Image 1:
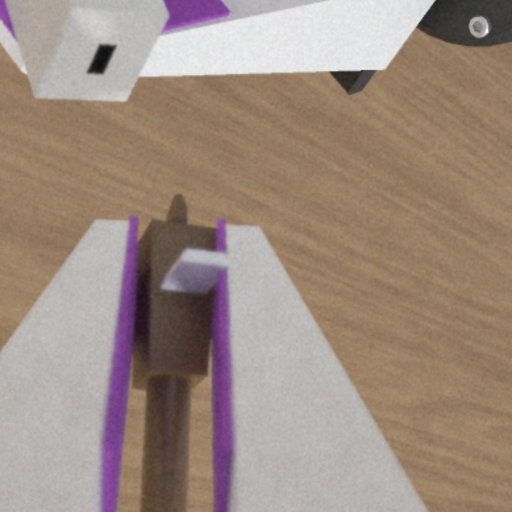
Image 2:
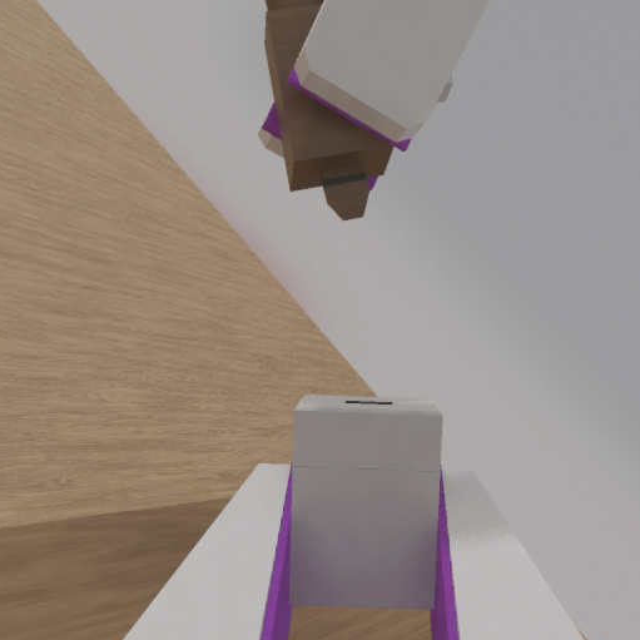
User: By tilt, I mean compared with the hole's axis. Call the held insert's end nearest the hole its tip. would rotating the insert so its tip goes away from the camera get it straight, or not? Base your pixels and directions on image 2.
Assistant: yes
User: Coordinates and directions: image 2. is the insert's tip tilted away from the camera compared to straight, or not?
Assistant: no
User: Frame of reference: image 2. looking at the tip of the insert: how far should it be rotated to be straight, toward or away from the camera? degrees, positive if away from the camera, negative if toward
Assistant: +15°
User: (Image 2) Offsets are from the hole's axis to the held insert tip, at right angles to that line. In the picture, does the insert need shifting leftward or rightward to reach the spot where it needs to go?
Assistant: It needs shifting rightward.
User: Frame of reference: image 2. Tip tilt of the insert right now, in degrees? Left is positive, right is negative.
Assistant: -16°
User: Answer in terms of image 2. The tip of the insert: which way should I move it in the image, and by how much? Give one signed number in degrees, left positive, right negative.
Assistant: 16°
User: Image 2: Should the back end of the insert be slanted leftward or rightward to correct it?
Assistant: It should be slanted rightward.
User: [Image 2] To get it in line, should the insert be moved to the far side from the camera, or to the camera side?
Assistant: To the far side from the camera, 5 mm.
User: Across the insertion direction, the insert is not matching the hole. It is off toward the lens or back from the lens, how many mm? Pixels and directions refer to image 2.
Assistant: Toward the lens, 5 mm.
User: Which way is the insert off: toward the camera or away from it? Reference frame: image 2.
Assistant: Toward the camera, 5 mm.
